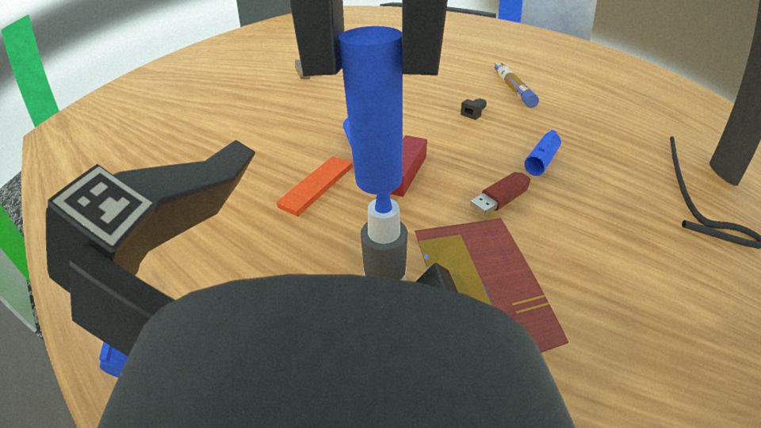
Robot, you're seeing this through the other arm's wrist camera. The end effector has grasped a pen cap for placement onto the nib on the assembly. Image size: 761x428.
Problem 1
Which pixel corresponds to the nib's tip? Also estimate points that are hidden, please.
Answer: [383, 189]
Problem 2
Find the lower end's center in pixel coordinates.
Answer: [378, 178]
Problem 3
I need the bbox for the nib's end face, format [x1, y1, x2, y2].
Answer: [377, 186, 388, 193]
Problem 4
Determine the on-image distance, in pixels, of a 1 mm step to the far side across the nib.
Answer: 1.7
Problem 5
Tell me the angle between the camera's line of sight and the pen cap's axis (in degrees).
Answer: 47°
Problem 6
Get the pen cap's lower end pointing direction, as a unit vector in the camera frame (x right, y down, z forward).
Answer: [0.04, 0.65, 0.76]
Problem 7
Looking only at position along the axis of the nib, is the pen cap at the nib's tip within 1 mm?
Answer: No
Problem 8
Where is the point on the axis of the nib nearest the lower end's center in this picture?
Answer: [382, 175]
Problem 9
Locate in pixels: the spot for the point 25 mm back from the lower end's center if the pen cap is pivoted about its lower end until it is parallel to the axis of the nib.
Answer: [376, 113]
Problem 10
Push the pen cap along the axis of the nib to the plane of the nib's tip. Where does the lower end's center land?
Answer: [379, 193]
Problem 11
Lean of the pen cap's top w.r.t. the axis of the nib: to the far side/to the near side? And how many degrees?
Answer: Near side, 7°
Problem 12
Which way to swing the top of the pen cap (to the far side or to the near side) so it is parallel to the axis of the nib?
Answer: Far side
